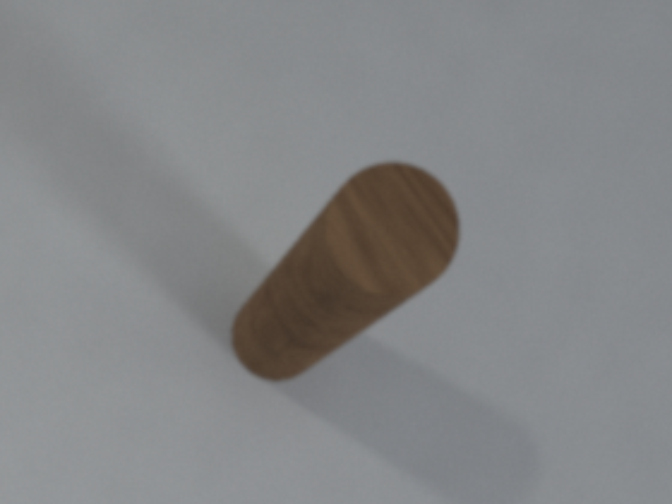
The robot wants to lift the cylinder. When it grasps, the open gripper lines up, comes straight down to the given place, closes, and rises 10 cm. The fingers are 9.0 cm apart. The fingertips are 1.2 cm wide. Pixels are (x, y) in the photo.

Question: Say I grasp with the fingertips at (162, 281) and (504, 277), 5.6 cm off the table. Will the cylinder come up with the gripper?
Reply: Yes.
